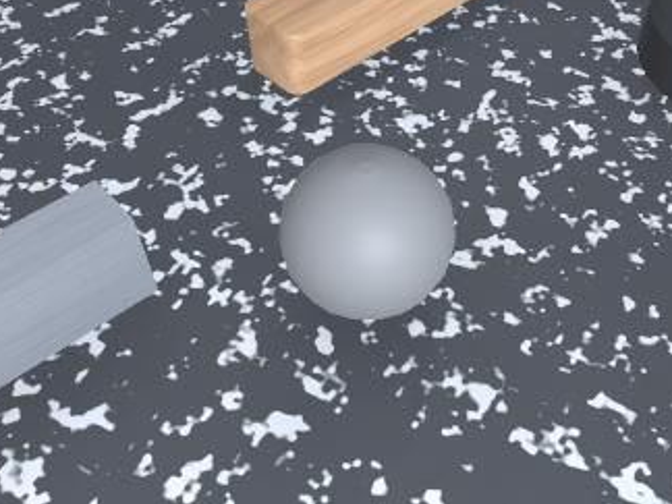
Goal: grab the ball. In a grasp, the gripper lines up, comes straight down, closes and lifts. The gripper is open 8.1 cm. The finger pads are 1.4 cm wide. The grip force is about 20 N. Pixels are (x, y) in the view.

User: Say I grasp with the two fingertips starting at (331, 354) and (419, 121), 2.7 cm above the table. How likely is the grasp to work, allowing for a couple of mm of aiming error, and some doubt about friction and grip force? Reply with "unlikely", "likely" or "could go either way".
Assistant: likely
